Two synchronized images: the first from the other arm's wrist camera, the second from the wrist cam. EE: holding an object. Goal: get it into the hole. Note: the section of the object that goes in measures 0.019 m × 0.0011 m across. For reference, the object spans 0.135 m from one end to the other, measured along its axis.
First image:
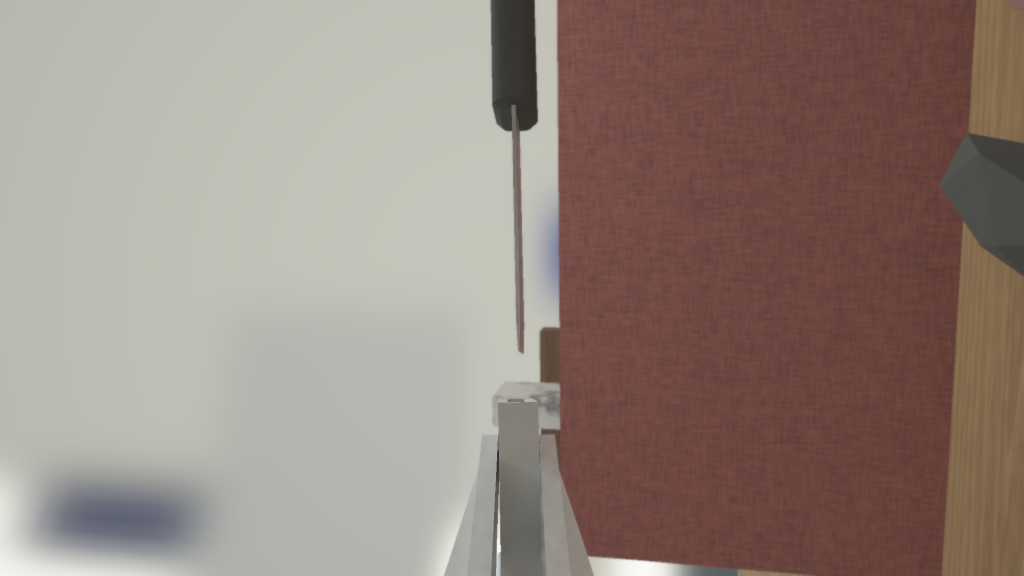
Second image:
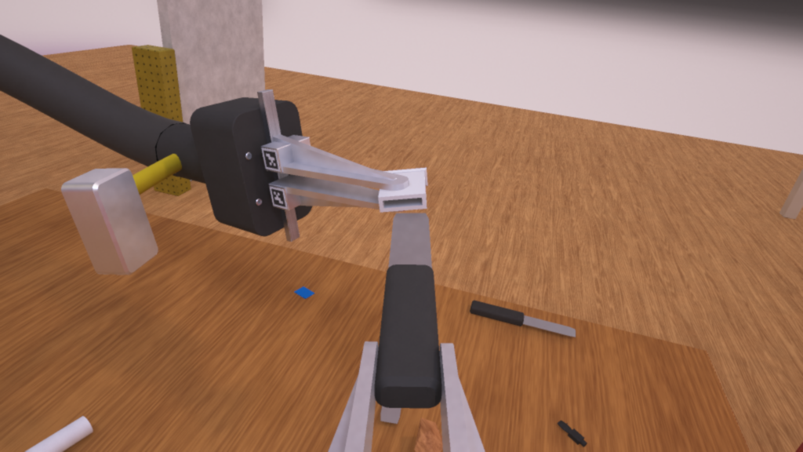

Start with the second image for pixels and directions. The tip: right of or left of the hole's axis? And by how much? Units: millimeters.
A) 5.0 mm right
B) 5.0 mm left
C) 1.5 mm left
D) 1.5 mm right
A

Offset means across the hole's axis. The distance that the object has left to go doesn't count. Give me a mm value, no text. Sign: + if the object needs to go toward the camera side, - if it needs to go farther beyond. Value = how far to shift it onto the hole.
0.9

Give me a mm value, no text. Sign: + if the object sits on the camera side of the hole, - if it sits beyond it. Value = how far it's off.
-0.9

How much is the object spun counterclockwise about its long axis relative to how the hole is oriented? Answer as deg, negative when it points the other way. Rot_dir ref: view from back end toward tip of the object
-5

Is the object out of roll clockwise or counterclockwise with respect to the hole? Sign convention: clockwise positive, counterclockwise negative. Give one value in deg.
5

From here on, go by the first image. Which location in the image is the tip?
x=521, y=352

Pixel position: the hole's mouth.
x=516, y=400

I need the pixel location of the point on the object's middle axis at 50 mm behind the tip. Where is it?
x=517, y=173

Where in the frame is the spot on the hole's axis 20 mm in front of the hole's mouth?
x=515, y=322

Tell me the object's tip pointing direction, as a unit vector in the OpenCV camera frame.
[0.02, 0.99, -0.15]

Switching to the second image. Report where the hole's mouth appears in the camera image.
x=402, y=202

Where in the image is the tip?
x=411, y=213

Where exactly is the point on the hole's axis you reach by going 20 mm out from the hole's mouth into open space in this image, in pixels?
x=401, y=217

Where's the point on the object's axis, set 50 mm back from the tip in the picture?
x=410, y=256

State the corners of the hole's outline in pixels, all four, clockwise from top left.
x=382, y=200, x=421, y=197, x=422, y=205, x=383, y=208

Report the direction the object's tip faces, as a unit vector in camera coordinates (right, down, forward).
[0.03, -0.42, 0.91]

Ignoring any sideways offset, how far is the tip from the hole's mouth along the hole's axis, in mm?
12.4 mm

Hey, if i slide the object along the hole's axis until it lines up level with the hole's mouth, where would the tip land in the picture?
x=411, y=204

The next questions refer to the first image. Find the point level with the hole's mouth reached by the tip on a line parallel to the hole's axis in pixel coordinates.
x=522, y=399
